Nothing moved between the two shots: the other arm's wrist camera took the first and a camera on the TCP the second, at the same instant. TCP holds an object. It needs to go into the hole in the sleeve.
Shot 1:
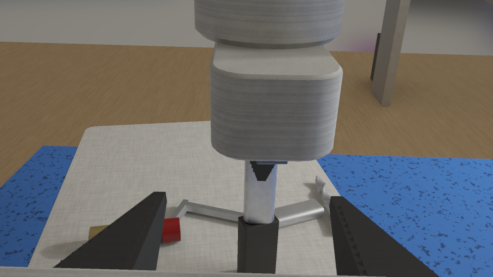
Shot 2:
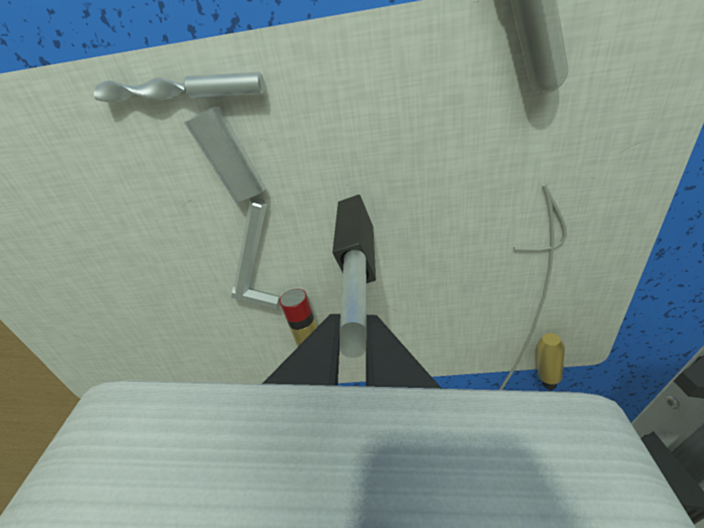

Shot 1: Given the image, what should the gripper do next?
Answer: Roll the object 22° counterclockwise, as seen from its tail end. Then slide it straight in.
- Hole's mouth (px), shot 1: [258, 218]
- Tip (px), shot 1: [258, 218]
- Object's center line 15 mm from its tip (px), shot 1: [259, 198]
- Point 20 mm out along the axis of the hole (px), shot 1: [259, 192]
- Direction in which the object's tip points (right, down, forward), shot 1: [-0.02, 0.90, 0.44]
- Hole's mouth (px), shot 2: [354, 267]
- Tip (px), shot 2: [354, 267]
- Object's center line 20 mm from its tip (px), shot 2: [354, 295]
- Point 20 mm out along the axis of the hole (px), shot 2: [354, 295]
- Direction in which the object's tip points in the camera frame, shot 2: [0.02, -0.60, 0.80]
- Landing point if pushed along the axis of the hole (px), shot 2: [354, 267]
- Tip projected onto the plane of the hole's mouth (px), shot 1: [258, 218]
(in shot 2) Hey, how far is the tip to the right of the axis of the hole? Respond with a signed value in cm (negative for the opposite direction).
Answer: 0.00
